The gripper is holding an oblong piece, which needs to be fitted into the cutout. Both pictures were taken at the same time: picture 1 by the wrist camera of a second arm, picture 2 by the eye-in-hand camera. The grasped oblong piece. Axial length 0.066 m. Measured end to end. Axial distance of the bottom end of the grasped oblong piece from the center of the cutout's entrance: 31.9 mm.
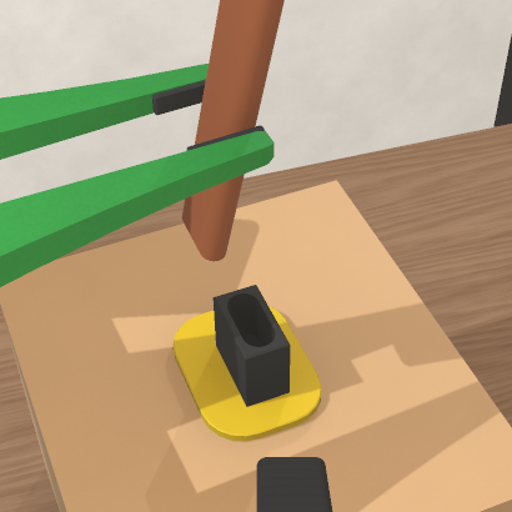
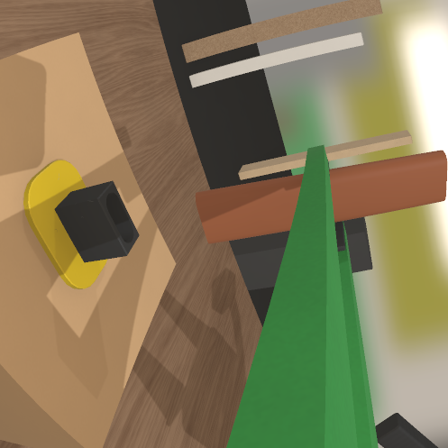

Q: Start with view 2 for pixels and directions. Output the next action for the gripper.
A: Tilt the oblong piece's rear end 11° toward the camera, pivoting on its tip. Twist it 3° clockwise, as seen from its rear end. Move the oblong piece 4.8 mm up in the image and 9.1 mm away from the camera. Then slide it straight in.

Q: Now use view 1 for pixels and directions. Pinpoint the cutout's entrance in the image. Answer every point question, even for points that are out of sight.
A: (250, 319)

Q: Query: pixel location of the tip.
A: (203, 234)

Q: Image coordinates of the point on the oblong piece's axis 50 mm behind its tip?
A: (242, 43)

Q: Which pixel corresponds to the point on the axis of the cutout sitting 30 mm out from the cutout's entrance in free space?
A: (248, 227)

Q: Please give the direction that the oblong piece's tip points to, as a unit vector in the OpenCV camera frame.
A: [-0.17, 0.65, 0.74]

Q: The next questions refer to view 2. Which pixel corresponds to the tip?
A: (203, 218)

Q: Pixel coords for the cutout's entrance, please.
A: (120, 218)

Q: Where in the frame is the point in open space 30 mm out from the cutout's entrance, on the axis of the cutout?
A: (205, 200)

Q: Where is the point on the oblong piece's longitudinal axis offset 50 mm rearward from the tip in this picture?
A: (388, 186)

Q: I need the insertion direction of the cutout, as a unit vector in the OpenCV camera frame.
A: [-0.97, 0.20, 0.12]

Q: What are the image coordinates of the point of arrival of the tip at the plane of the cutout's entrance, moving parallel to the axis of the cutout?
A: (107, 237)

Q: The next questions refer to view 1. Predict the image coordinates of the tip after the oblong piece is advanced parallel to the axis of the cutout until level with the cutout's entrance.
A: (210, 332)
